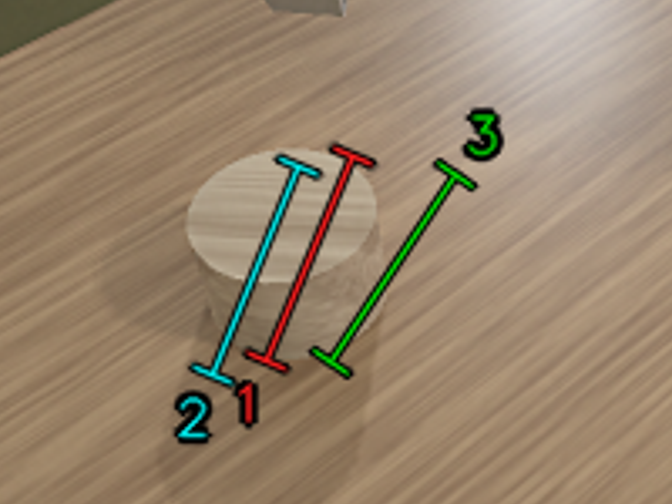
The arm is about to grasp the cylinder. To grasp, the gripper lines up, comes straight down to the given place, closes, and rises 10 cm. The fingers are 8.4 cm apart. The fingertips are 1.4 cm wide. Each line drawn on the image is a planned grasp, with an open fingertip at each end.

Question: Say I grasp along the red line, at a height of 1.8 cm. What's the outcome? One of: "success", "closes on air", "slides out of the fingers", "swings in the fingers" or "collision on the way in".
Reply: success
